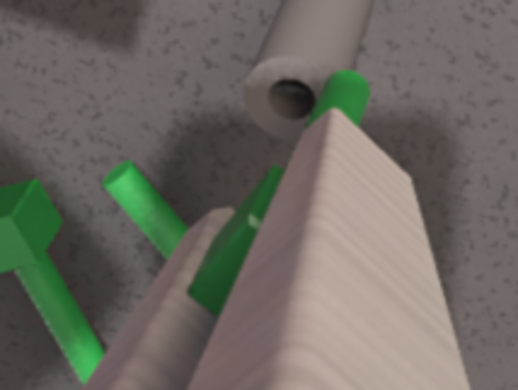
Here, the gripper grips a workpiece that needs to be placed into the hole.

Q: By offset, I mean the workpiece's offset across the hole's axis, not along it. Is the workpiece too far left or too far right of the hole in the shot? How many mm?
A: Right, 6.3 mm
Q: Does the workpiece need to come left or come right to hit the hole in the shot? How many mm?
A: Left, 6.3 mm
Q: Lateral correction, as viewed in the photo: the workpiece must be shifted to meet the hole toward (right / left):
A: Left
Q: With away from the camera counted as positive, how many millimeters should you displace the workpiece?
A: 4.1 mm
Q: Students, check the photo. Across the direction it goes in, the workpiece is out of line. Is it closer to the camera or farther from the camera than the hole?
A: Closer
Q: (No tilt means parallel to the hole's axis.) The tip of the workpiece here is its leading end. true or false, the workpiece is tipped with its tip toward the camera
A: false
